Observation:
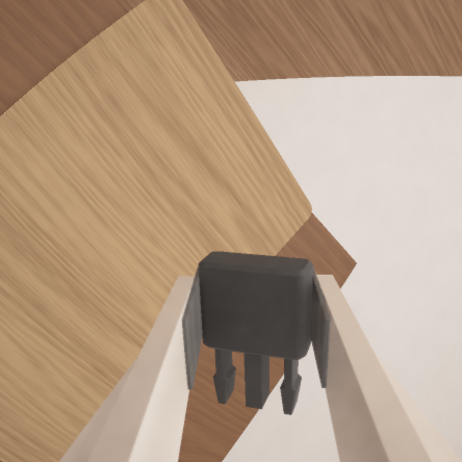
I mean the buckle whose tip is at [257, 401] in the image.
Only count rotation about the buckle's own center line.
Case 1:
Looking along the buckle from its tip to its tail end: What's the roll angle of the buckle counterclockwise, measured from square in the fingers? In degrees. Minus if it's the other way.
17.0
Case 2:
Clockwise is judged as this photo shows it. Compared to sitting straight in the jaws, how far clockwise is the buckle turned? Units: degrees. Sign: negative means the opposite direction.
17.0
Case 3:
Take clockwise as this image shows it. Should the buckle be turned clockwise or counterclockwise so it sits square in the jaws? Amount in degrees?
17.0 degrees counterclockwise
